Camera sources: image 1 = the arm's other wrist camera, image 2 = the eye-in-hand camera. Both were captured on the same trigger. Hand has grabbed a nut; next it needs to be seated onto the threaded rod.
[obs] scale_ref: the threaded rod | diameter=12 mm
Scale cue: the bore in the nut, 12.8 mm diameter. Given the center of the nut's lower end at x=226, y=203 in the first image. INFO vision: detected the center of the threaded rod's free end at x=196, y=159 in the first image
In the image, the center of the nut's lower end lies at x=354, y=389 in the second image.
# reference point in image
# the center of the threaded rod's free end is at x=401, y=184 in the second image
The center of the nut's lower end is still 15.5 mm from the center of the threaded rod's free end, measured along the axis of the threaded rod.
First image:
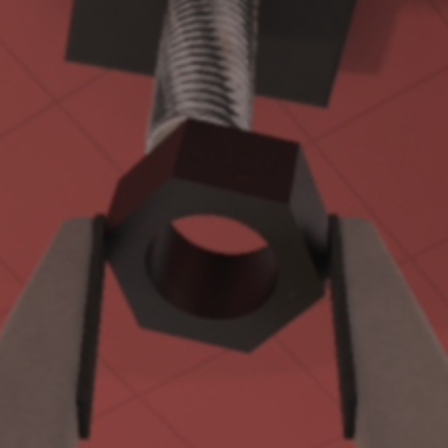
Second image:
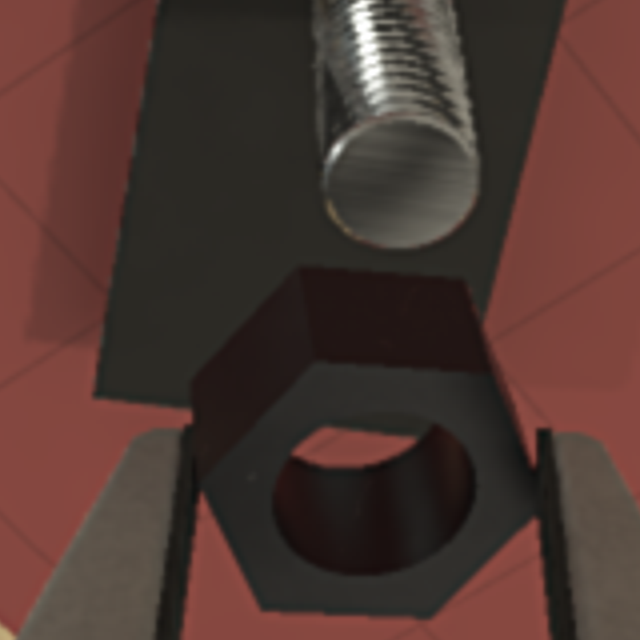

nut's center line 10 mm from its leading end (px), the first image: x=211, y=267
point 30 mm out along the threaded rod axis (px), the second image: x=431, y=463
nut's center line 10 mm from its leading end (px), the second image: x=374, y=493
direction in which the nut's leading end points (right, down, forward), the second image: [-0.14, -0.38, 0.91]
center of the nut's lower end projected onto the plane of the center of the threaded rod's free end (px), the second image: x=346, y=254
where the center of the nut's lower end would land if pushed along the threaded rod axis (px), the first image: x=232, y=115
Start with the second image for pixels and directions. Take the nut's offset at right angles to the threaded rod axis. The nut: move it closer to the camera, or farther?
Closer
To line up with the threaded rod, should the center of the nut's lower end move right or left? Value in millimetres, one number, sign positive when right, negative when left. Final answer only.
+4.5
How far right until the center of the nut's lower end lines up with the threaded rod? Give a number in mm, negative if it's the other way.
+4.5
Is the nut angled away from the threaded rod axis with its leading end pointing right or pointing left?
left
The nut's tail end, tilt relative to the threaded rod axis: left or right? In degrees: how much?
5 degrees right
